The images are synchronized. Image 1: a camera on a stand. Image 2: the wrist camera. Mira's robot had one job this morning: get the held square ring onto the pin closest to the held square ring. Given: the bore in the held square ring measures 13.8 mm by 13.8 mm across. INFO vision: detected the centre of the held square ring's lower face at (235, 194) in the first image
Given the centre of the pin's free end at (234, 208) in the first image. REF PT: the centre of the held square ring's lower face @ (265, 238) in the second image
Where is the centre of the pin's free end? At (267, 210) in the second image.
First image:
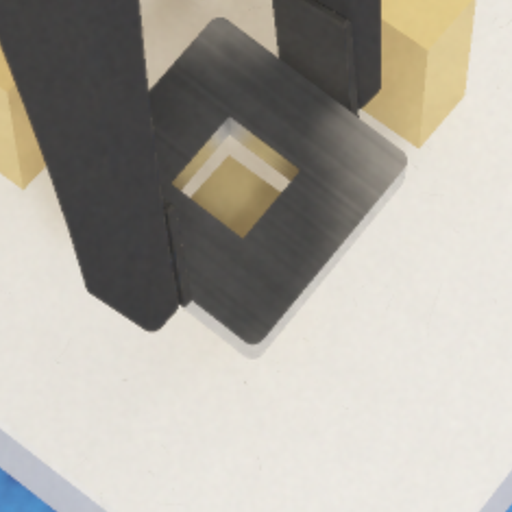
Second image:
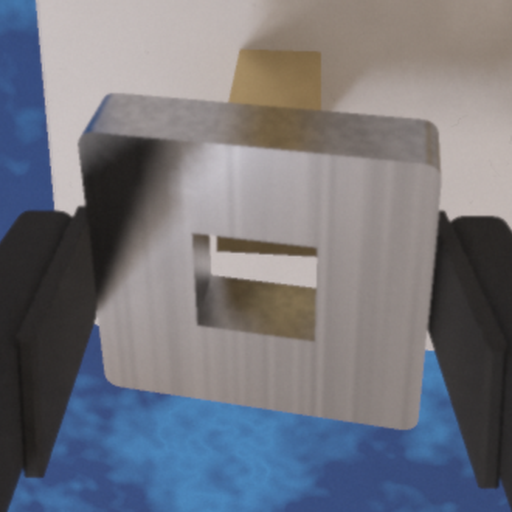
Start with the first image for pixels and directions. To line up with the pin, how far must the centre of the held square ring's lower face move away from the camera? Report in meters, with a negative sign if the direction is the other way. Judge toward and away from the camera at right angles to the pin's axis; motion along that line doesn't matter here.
0.0002

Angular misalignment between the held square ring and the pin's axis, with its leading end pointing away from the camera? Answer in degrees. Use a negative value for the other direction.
8

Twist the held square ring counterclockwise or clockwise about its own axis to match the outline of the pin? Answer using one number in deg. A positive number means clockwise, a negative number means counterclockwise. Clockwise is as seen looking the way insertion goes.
0
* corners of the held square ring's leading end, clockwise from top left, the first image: (218, 32), (409, 176), (254, 365), (59, 212)
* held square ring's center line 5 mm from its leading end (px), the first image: (235, 183)
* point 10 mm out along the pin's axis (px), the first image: (234, 179)
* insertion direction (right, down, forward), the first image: [-0.03, 0.55, 0.84]
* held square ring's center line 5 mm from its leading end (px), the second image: (258, 268)
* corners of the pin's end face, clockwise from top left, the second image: (215, 162), (321, 167), (319, 257), (216, 251)
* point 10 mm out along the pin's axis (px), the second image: (263, 261)
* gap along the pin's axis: 0.0053 m
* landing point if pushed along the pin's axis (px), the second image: (267, 212)
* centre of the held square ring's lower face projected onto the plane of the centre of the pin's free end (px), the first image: (236, 209)
